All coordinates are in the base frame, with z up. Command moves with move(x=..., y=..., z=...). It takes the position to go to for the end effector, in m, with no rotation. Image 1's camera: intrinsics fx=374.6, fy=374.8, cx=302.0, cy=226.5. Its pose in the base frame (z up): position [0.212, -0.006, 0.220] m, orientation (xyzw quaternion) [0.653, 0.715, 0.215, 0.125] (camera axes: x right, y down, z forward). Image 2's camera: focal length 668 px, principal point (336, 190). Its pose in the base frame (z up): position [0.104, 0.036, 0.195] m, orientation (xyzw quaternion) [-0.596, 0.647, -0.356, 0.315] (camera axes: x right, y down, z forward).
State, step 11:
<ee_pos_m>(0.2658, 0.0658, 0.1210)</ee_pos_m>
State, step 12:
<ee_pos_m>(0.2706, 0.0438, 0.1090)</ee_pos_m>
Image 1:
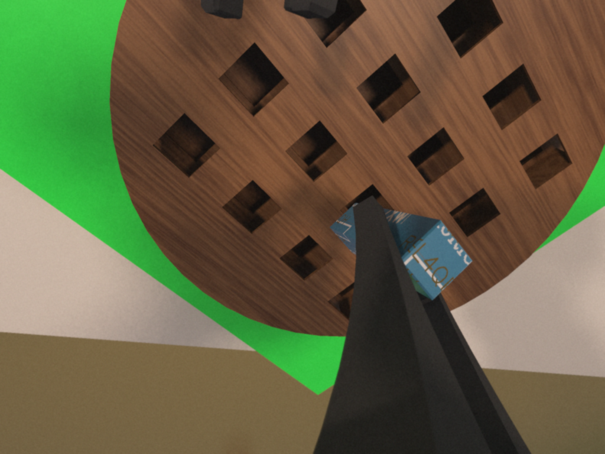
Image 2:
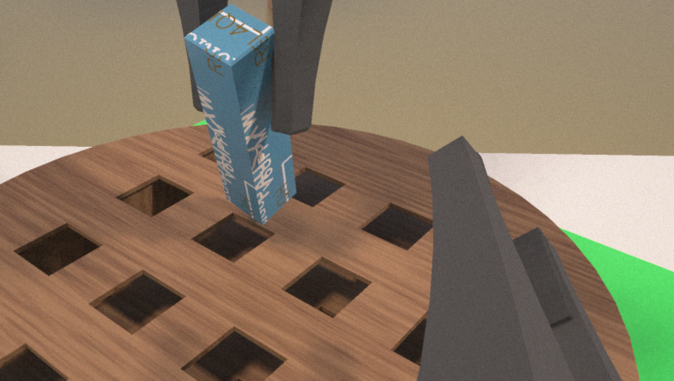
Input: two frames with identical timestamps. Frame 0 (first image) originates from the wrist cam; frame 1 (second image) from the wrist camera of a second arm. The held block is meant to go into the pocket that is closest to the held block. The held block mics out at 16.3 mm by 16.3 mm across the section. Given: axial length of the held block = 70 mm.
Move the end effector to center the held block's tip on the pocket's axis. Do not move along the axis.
move(x=0.2678, y=0.0539, z=0.1090)
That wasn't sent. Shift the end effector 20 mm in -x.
move(x=0.2506, y=0.0438, z=0.1090)
